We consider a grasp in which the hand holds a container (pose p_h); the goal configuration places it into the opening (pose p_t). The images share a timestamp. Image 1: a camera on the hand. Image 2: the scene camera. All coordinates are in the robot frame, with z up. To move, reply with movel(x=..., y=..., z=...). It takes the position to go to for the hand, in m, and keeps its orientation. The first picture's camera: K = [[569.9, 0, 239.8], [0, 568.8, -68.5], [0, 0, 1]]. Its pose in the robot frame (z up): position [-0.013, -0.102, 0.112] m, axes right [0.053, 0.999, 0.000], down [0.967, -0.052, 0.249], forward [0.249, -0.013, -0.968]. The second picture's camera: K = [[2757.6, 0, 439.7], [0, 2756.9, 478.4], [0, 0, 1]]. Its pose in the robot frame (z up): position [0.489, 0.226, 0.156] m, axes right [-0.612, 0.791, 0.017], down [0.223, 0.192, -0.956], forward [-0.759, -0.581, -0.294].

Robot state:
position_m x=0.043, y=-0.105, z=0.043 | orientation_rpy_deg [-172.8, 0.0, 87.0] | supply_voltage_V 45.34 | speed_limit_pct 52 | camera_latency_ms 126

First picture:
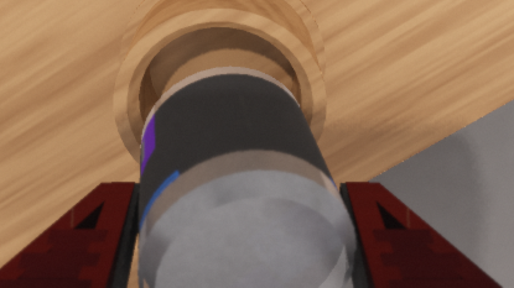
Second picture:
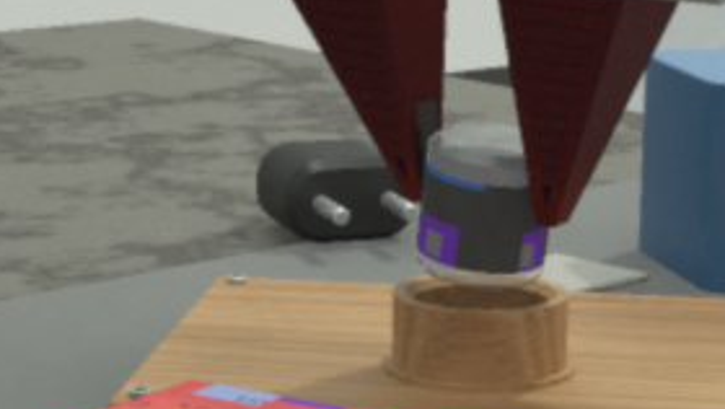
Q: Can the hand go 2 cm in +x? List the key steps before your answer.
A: Now at x=0.043, y=-0.105, z=0.043
Move by x=0.020, y=0.000, z=0.000
x: 0.043 + 0.020 = 0.063
y: -0.105 + 0.000 = -0.105
z: 0.043 + 0.000 = 0.043
Answer: movel(x=0.063, y=-0.105, z=0.043)
